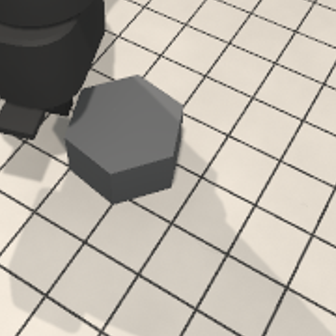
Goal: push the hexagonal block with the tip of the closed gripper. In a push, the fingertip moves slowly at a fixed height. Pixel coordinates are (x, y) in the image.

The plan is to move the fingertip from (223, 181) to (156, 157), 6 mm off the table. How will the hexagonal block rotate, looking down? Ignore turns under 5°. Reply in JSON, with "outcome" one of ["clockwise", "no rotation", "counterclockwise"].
{"outcome": "no rotation"}
